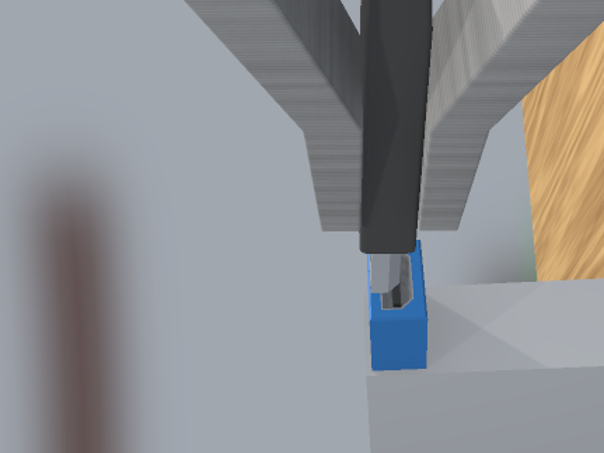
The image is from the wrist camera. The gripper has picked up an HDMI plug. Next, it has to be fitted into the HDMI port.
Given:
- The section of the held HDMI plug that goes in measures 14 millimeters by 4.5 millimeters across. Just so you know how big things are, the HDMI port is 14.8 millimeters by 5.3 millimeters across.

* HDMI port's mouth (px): (395, 277)
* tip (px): (383, 263)
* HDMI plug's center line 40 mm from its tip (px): (394, 28)
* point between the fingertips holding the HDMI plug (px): (387, 181)
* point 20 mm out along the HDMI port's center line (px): (394, 194)
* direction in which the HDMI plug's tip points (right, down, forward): [0.01, 0.68, 0.73]
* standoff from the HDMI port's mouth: 17 mm
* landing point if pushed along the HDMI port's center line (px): (385, 331)
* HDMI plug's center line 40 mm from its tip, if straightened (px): (376, 40)
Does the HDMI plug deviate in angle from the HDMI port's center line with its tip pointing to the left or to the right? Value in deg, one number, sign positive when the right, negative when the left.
-3
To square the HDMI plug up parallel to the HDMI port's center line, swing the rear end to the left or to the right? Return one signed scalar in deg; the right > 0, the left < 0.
-3
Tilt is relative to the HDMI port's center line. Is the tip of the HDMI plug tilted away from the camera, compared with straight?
No
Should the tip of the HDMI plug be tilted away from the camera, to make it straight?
Yes
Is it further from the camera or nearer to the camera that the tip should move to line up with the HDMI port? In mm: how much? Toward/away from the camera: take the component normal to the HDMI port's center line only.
further, 13 mm
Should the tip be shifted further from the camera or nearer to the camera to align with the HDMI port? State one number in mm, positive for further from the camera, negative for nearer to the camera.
13
